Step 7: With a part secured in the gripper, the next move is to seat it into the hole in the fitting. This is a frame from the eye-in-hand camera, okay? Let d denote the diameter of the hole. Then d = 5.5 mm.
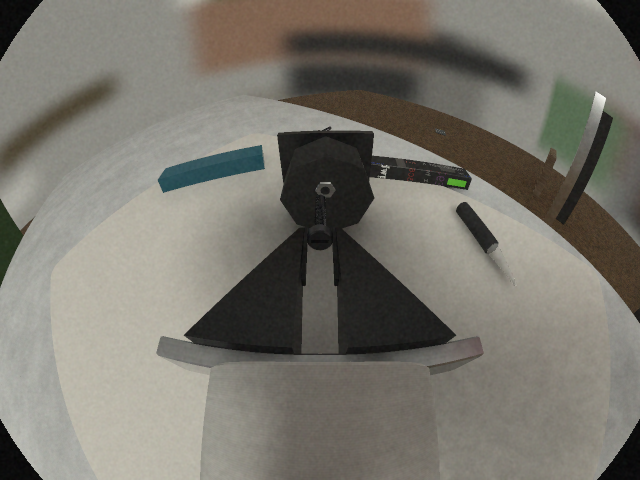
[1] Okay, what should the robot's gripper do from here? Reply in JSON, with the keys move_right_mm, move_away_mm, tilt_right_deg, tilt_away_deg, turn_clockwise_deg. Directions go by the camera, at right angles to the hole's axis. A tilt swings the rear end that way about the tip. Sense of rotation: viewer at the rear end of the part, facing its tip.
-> {"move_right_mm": 2.5, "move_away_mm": 6.4, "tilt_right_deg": 0, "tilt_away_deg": 8, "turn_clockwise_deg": 0}
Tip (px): (320, 198)
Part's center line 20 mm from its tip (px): (320, 220)
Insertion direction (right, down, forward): [0.00, -0.71, 0.70]
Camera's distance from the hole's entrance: 13.1 cm
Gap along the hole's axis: 17 mm
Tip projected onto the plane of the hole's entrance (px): (320, 181)
